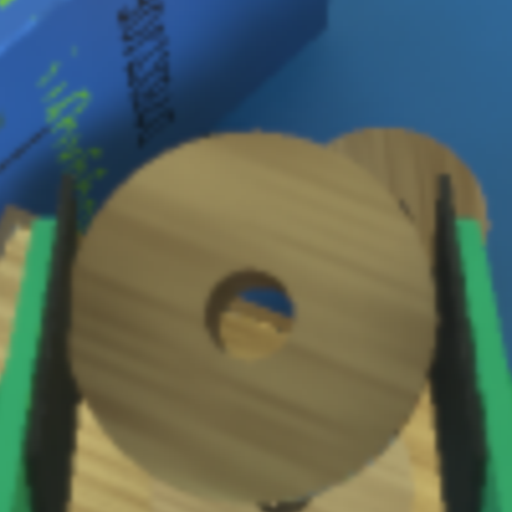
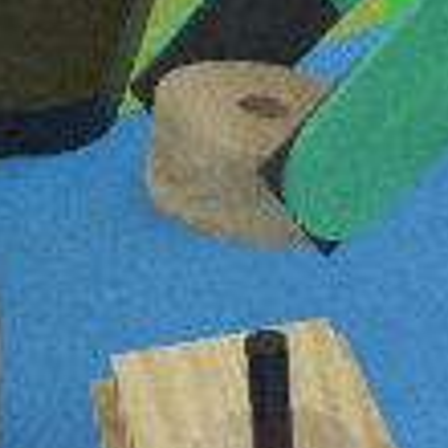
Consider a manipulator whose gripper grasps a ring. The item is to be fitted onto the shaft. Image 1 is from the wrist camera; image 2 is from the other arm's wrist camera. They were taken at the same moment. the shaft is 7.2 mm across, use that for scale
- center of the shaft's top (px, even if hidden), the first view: [285, 433]
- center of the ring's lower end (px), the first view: [261, 329]
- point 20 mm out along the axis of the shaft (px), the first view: [288, 383]
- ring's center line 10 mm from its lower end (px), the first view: [253, 319]
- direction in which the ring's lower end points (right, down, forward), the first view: [0.08, 0.18, 0.98]
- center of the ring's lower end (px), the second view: [250, 193]
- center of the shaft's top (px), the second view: [265, 341]
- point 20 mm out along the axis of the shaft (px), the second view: [258, 237]
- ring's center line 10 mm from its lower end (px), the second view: [261, 133]
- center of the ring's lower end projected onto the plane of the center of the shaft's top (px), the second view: [262, 354]
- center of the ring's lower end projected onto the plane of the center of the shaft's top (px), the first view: [261, 411]
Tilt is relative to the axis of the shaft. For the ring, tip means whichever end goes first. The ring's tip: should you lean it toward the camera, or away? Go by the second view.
away
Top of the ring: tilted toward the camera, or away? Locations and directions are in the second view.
Away
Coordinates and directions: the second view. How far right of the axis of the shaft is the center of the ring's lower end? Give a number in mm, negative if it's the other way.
-0.6
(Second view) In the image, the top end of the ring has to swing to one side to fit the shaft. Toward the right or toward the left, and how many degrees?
Toward the left, 12°
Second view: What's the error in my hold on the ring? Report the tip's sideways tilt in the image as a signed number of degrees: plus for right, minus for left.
-12°
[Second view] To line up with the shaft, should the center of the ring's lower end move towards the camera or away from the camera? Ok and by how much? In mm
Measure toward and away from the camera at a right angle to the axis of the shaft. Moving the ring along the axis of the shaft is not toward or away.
3.5 mm away
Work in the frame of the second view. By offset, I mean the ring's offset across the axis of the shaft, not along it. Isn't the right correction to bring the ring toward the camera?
No
